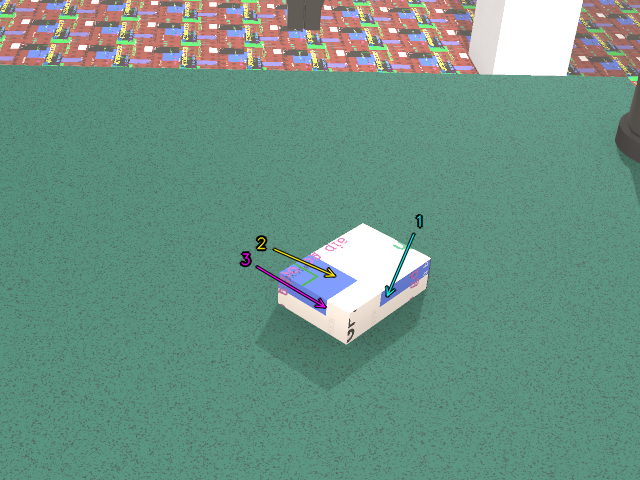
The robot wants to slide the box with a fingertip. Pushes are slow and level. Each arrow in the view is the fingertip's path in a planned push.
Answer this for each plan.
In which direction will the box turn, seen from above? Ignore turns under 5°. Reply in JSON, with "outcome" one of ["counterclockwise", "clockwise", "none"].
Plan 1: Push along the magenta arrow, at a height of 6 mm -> {"outcome": "counterclockwise"}
